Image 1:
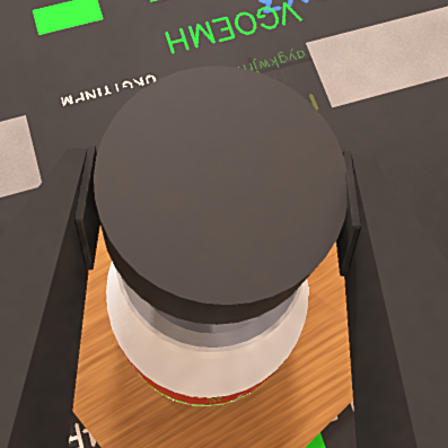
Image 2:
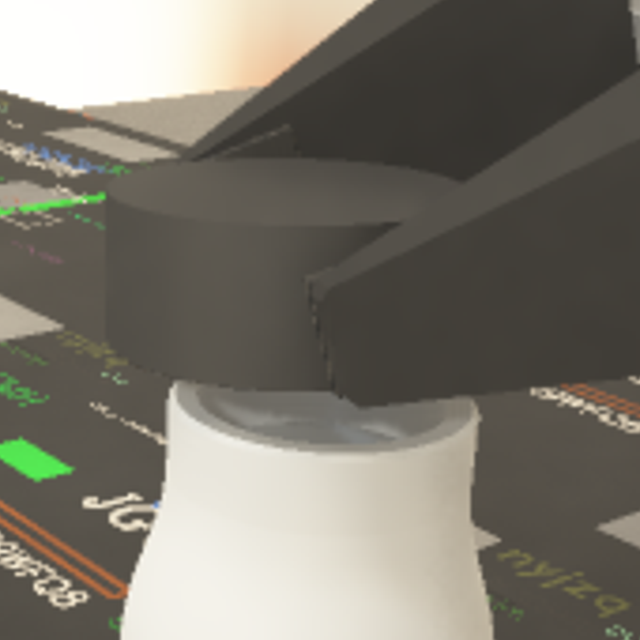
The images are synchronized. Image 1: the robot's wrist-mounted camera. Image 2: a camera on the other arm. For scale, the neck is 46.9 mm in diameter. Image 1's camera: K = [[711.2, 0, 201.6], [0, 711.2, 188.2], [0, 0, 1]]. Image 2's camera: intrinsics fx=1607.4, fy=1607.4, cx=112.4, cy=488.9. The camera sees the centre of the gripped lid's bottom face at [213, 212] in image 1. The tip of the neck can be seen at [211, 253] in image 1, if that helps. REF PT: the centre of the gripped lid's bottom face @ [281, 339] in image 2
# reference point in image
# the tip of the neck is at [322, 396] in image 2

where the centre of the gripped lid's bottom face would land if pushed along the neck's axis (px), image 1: [212, 225]
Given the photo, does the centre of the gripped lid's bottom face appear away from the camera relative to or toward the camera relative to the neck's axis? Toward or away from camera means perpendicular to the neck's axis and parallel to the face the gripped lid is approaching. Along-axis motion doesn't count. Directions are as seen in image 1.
away
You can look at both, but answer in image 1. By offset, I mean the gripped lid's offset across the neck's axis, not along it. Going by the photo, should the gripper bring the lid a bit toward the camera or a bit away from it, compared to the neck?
A bit toward the camera, 7 mm.
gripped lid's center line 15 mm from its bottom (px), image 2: [285, 239]
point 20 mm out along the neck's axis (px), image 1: [213, 229]
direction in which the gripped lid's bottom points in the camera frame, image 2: [0.00, 0.93, 0.36]
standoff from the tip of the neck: 10 mm
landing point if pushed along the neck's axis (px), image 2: [278, 400]
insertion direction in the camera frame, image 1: [-0.02, 0.35, 0.94]
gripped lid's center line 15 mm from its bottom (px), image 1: [219, 190]
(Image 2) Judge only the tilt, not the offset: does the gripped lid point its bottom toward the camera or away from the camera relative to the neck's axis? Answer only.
toward
